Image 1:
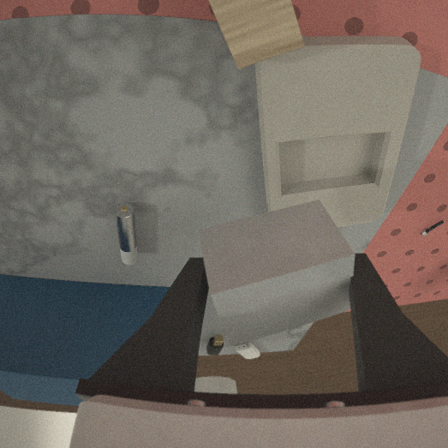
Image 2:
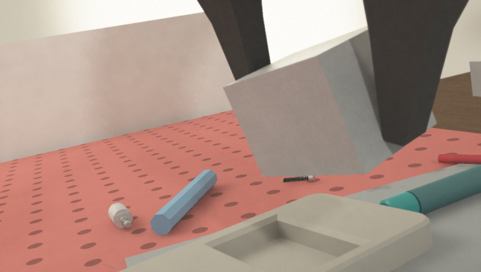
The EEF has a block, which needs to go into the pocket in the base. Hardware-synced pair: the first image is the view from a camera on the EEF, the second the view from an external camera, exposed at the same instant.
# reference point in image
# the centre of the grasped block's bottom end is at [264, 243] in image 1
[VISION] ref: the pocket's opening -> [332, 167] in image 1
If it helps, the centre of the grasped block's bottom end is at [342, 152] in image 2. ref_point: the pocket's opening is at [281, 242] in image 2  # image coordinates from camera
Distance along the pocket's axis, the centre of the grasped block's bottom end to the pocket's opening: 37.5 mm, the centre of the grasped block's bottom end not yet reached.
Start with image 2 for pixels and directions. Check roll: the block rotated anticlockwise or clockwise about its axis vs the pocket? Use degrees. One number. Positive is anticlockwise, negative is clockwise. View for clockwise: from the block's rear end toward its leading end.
0.0
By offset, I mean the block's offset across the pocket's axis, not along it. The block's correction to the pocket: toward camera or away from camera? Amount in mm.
Away from camera, 28.6 mm.
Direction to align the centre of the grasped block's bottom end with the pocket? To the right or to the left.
left
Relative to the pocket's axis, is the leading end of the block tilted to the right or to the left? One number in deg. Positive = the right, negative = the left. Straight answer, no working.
13.6
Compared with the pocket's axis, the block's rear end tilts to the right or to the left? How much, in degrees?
left, 13.6°
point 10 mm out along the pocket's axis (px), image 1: [338, 181]
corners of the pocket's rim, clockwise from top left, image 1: [279, 145], [386, 134], [375, 185], [281, 198]
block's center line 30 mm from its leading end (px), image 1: [286, 299]
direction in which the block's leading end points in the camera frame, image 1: [-0.34, -0.61, 0.71]
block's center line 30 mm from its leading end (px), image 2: [304, 61]
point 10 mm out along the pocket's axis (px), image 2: [277, 217]
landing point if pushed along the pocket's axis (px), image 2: [360, 266]
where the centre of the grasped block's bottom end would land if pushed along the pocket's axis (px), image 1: [254, 180]
